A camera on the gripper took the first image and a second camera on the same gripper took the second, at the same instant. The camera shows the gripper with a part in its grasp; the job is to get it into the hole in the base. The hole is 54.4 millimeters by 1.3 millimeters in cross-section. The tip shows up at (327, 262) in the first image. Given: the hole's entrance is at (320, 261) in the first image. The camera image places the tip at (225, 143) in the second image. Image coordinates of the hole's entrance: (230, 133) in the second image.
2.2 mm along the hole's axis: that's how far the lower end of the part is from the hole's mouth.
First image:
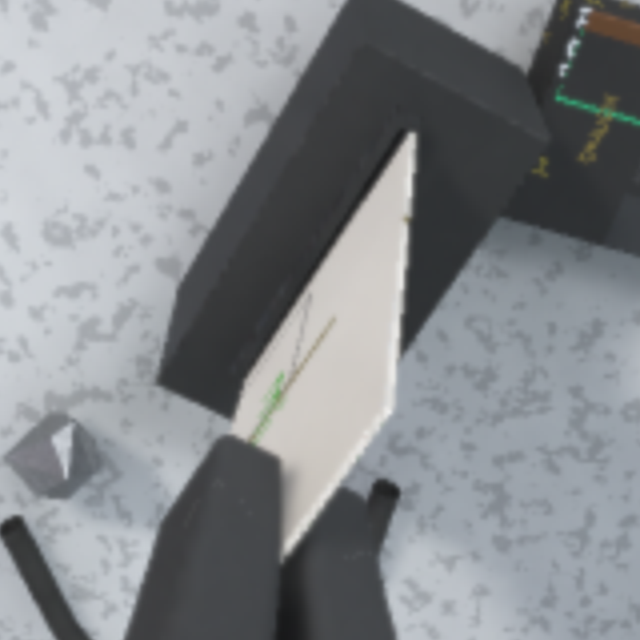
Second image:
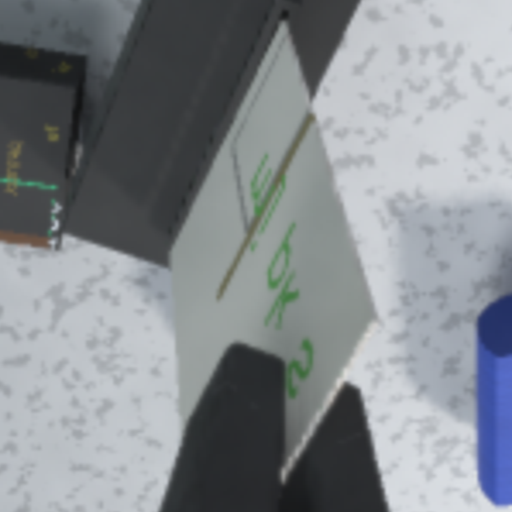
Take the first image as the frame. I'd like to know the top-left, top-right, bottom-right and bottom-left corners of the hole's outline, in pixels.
(397, 133), (404, 136), (251, 377), (244, 374)
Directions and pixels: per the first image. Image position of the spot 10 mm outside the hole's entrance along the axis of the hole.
(319, 289)
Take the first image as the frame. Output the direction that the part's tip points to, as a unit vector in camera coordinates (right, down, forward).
[0.12, -0.36, 0.92]
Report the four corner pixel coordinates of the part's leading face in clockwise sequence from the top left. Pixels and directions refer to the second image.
(278, 27), (282, 29), (176, 248), (172, 247)
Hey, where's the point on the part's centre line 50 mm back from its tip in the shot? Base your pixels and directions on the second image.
(250, 305)
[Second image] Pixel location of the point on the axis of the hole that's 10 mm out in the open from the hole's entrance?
(230, 157)
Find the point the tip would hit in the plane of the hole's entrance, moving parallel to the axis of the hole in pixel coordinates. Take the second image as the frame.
(225, 138)
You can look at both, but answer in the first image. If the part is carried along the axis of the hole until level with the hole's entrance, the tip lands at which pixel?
(327, 256)
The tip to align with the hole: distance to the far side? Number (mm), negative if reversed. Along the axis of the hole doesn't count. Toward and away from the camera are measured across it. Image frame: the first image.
0.9
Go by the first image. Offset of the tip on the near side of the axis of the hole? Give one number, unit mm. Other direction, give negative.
0.9
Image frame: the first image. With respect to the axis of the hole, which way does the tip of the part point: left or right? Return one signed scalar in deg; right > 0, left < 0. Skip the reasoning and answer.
5
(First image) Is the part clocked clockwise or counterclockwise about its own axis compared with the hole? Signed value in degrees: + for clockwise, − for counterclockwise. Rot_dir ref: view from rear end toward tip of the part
1
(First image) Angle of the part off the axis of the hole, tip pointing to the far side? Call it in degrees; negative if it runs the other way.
3
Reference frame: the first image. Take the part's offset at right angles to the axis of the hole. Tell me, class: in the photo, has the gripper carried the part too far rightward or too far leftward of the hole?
It has carried it too far rightward.
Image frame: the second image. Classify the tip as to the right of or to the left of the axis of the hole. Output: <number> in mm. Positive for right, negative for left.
-1.0
